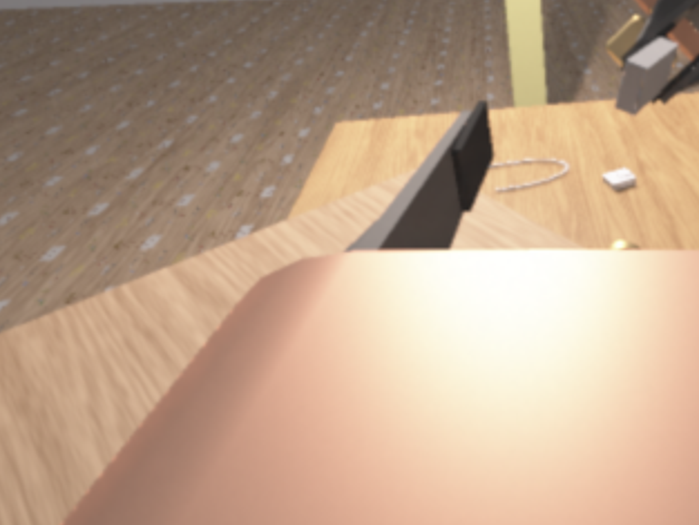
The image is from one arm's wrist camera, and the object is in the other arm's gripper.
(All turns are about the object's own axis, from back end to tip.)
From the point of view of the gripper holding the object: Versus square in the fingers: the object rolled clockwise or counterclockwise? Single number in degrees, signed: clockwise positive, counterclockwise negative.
28
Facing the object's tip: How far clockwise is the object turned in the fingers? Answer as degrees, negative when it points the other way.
-28
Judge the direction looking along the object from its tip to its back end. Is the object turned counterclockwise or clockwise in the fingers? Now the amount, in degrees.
28° counterclockwise
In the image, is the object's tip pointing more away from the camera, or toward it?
Toward
